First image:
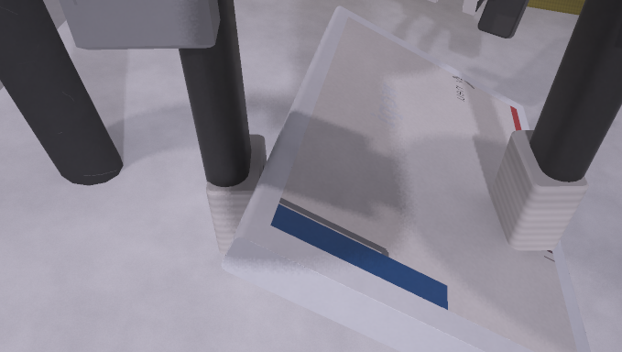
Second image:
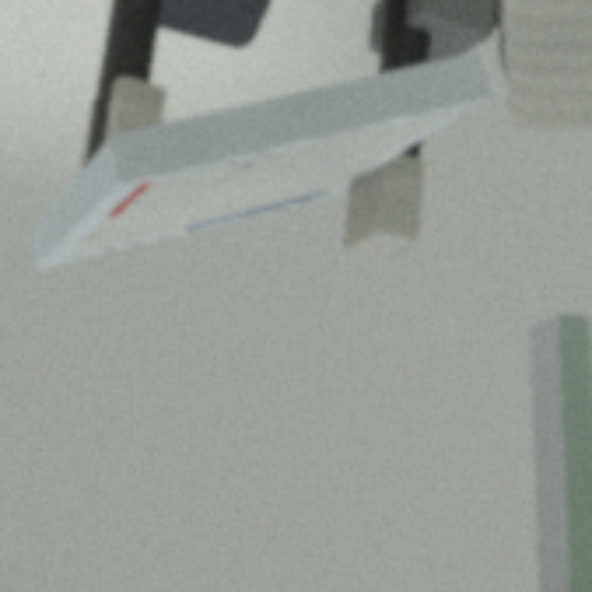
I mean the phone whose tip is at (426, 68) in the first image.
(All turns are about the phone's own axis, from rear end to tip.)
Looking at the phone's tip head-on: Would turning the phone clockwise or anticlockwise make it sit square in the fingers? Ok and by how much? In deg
clockwise, 26 degrees

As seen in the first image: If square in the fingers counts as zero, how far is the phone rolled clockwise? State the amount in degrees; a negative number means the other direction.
26

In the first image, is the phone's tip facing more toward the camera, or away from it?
away
